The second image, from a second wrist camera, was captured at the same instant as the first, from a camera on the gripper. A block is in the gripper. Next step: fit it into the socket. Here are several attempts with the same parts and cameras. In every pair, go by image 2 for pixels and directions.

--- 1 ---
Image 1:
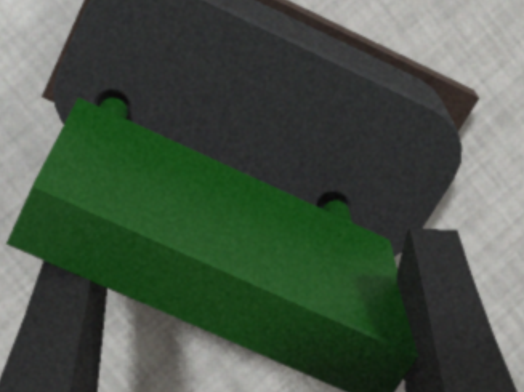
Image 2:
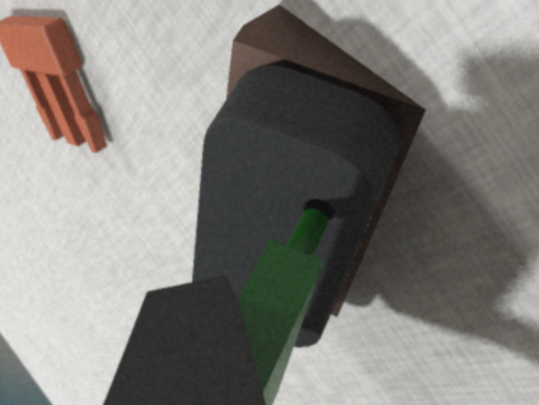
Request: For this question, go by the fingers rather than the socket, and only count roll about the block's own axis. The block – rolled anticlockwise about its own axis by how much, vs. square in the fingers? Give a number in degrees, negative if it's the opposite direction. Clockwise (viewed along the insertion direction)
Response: -25

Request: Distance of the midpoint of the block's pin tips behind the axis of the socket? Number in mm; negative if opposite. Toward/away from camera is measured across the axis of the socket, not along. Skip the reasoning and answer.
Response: -0.3

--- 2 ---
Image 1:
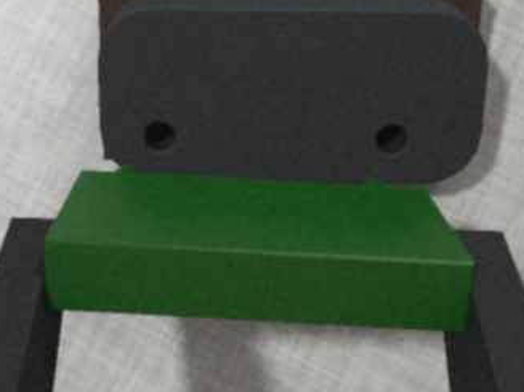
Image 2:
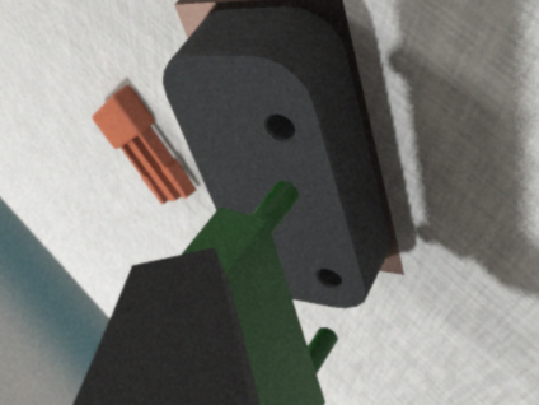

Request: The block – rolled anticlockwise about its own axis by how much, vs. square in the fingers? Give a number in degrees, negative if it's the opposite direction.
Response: -2

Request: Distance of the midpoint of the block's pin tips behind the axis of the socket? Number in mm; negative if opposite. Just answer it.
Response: 1.8

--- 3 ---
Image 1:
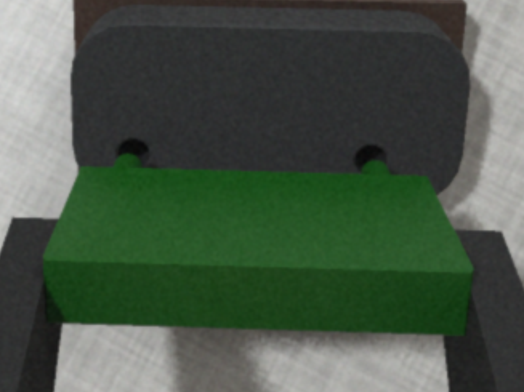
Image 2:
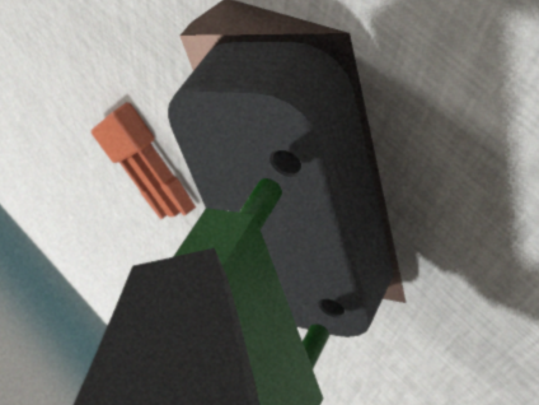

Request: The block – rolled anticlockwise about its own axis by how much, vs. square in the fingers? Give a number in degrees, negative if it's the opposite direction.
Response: 0

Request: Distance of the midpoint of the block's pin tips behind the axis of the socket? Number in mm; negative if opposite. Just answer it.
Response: 0.4
